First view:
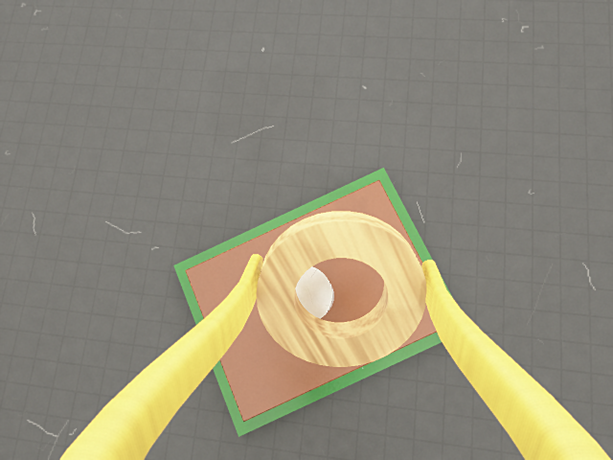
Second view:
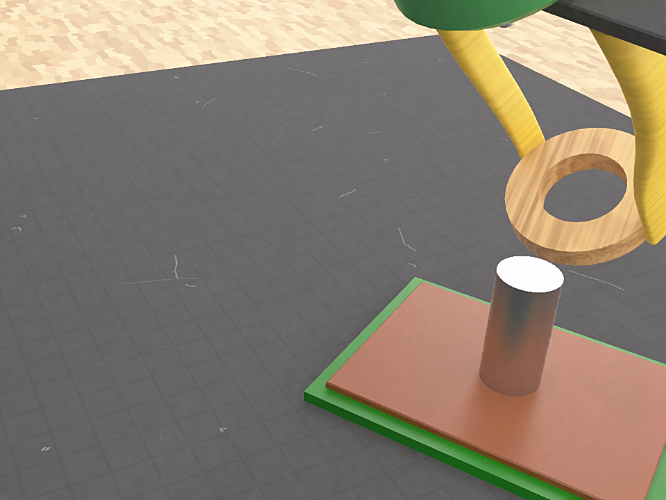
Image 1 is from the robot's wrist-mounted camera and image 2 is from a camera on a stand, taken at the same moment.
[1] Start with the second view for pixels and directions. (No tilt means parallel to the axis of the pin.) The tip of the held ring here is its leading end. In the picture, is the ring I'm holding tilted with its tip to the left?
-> No
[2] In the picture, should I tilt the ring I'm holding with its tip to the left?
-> Yes
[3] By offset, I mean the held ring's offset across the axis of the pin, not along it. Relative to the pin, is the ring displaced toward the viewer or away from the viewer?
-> Toward the viewer
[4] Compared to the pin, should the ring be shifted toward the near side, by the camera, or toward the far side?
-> Toward the far side, 8 mm.
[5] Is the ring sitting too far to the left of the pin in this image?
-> No
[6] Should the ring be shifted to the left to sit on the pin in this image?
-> Yes
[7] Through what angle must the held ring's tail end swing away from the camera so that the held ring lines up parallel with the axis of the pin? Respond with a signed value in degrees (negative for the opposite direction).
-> 29
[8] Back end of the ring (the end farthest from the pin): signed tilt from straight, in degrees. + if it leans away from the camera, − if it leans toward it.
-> -29°
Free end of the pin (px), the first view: (302, 294)
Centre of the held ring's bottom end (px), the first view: (339, 285)
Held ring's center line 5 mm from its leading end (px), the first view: (340, 293)
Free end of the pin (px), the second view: (530, 273)
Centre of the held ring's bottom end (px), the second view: (586, 202)
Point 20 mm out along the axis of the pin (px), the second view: (539, 228)
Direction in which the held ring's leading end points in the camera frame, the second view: [0.38, 0.55, 0.74]
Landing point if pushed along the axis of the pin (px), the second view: (565, 291)
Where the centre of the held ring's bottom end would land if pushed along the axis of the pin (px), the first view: (339, 288)
